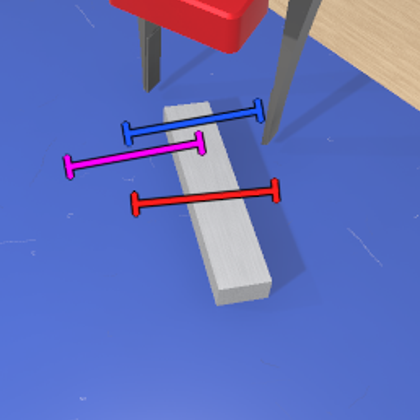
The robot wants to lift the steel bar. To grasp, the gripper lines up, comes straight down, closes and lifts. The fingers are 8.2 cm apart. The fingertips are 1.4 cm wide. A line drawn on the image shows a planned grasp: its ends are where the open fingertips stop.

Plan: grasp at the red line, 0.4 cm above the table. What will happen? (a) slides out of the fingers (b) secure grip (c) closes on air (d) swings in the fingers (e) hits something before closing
b
